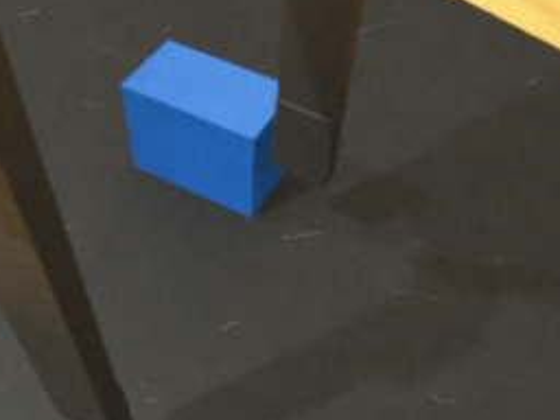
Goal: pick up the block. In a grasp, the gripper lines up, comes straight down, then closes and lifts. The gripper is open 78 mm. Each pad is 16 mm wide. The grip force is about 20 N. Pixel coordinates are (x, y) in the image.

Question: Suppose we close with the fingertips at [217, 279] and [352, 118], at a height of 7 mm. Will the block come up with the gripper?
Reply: No
